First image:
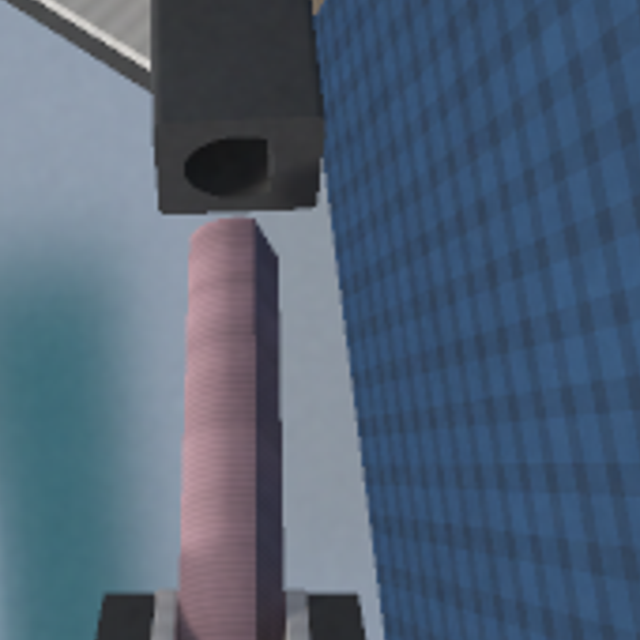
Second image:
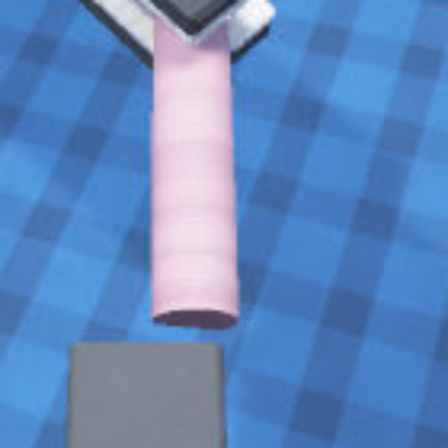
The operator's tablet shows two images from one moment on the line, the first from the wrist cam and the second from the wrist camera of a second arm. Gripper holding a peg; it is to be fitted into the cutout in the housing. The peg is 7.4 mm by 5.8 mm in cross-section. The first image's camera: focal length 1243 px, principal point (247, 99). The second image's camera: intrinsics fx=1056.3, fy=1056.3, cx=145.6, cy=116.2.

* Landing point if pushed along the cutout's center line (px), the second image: (196, 365)
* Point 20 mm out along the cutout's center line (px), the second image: (146, 153)
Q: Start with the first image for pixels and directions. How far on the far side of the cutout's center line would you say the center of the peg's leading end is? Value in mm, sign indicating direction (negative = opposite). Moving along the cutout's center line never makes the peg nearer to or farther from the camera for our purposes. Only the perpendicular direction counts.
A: 4
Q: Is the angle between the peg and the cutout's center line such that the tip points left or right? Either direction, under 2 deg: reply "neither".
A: Right
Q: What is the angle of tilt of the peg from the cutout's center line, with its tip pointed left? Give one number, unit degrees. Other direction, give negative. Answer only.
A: -3
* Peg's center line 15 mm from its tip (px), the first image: (238, 439)
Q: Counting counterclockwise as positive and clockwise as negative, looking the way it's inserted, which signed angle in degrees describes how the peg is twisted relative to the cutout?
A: 18°
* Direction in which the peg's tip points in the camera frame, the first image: [0.00, -0.80, 0.59]
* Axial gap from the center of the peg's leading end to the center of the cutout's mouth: 4 mm
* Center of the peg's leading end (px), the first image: (239, 242)
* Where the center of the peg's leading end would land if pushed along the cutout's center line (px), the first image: (236, 199)
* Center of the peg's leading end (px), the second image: (195, 321)
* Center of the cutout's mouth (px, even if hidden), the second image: (146, 365)
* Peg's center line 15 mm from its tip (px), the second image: (193, 159)
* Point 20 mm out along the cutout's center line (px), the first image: (255, 431)
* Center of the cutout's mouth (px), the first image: (238, 168)
